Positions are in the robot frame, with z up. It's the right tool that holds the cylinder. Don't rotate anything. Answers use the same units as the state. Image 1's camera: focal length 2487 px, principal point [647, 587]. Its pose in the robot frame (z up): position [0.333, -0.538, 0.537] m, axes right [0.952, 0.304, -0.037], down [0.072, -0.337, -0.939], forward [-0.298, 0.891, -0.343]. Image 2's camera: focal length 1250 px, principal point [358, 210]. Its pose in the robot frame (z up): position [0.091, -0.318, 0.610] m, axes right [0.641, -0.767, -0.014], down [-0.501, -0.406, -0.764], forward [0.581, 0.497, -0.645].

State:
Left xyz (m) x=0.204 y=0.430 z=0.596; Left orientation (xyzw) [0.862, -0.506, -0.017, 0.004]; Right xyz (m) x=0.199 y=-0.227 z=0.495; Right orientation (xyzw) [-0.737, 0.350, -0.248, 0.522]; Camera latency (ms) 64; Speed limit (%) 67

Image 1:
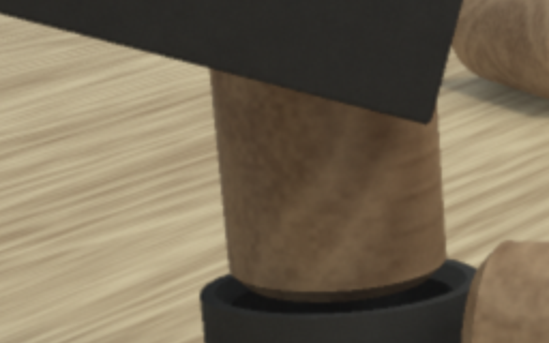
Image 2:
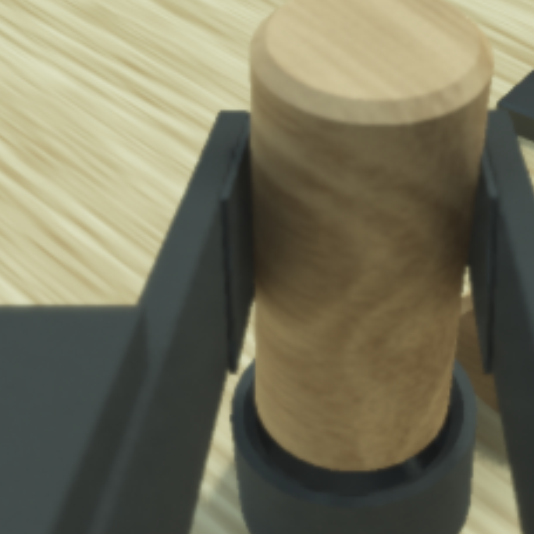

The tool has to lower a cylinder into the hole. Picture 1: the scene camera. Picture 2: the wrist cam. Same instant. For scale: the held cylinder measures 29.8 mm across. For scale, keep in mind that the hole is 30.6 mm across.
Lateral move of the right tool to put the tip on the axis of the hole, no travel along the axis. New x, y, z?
x=0.199 y=-0.227 z=0.495

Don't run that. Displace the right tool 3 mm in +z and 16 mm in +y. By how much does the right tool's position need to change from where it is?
x=0.000 y=0.016 z=0.003
